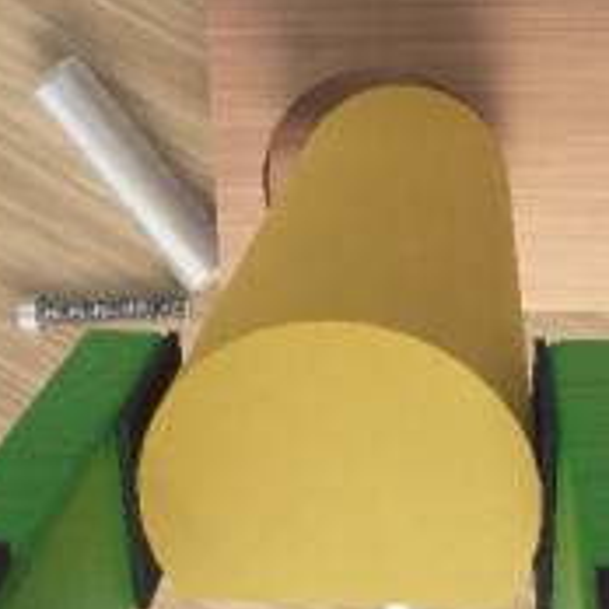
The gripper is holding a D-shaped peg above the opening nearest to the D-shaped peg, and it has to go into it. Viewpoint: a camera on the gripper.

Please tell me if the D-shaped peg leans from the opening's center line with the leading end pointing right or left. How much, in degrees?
Right, 1 deg

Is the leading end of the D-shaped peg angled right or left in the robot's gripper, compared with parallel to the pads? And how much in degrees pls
0 deg

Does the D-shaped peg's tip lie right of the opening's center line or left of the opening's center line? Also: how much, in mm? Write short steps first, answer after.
Leading end at [403, 190], opening at [379, 183]
Gap along the axis ≈ 1.0 mm
Pushed straight in, it lands at [403, 188]
Its miss has a component of 24.0 px right
Scale that way ≈ 5.14 px/mm
Offset = 24.0 / 5.14 = 4.7 mm
=> Right, 4.7 mm

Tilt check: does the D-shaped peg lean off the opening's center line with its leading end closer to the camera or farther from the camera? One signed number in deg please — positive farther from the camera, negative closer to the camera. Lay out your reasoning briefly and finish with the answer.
If it were straight, the D-shaped peg would be seen about 18° from end-on
It's seen about 15° from end-on
Its tail end leans 18 - 15 = 3° closer to the camera, so its leading end points farther from the camera
=> +3

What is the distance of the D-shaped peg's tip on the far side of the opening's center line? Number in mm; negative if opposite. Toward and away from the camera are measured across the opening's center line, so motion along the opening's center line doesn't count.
+0.1
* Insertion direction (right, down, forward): [0.00, -0.23, 0.97]
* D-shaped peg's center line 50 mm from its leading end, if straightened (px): [386, 285]
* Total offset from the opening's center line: 4.7 mm
